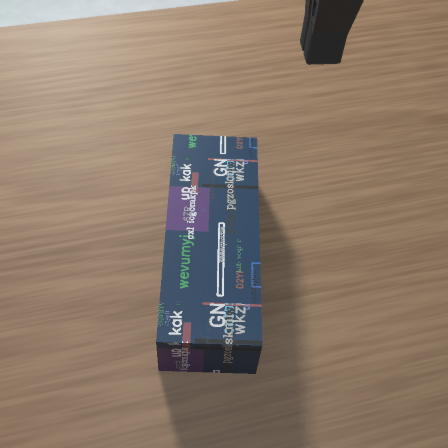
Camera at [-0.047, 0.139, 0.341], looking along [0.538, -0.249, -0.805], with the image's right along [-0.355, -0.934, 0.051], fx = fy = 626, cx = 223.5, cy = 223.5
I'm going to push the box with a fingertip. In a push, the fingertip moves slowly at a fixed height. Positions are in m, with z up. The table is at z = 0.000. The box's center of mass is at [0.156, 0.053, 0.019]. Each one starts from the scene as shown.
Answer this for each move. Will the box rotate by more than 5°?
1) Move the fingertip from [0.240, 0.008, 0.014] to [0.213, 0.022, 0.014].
No
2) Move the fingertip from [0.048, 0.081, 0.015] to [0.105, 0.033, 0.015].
Yes
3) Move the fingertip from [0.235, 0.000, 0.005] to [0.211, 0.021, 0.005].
No
